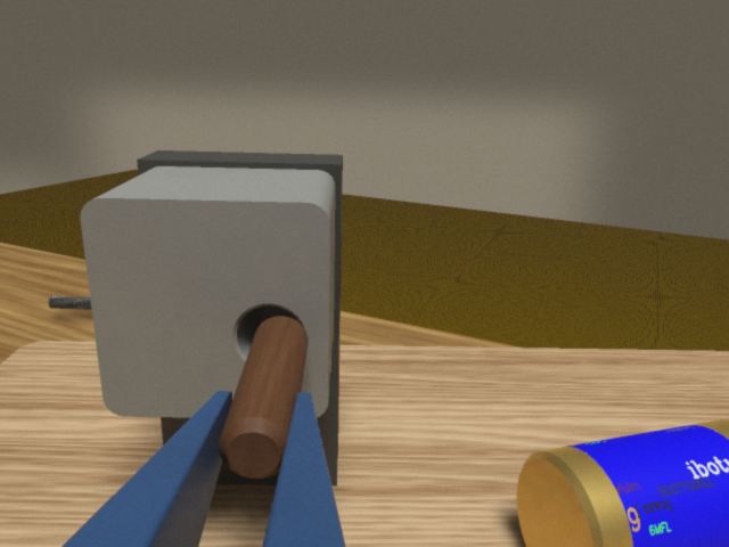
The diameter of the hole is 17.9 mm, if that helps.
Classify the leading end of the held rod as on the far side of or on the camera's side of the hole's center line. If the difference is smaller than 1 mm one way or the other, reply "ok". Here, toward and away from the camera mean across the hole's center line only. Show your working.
Tip at (282, 337), hole at (269, 337)
Gap along the axis ≈ 1.2 mm
Pushed straight in, it lands at (282, 335)
Its miss has a component of 5.7 px towards the camera
Scale that way ≈ 3.39 px/mm
Offset = 5.7 / 3.39 = 1.7 mm
Final answer: Camera's side
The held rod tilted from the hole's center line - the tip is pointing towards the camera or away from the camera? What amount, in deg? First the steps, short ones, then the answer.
If it were straight, the held rod would be seen about 25° from end-on
It's seen about 27° from end-on
Its back end leans 27 - 25 = 2° away from the camera, so its tip points towards the camera
Final answer: 2 degrees towards
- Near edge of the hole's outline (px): (277, 308)
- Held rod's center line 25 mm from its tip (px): (270, 386)
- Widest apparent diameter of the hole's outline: 67 px
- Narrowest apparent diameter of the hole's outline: 60 px
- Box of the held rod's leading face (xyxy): [263, 320, 301, 354]
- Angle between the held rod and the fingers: 2 degrees
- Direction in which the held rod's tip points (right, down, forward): [-0.02, -0.35, 0.94]
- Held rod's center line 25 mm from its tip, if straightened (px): (270, 383)
